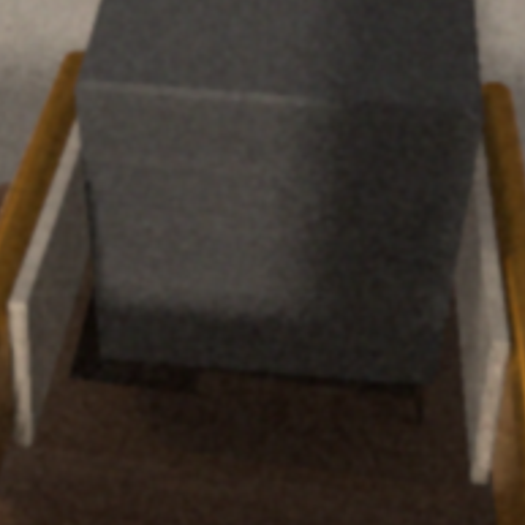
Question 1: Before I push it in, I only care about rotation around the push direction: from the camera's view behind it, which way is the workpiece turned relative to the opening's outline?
Counterclockwise
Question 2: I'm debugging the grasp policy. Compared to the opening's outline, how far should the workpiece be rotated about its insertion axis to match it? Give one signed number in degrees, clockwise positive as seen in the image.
2.5°
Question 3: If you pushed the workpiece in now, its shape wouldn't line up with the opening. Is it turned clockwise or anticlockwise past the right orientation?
It's turned anticlockwise past it.
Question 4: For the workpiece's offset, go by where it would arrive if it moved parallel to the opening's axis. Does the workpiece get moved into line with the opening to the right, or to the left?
left
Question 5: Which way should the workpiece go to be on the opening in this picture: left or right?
left
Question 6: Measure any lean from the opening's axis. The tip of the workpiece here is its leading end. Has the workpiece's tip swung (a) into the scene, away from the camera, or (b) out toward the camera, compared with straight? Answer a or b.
b
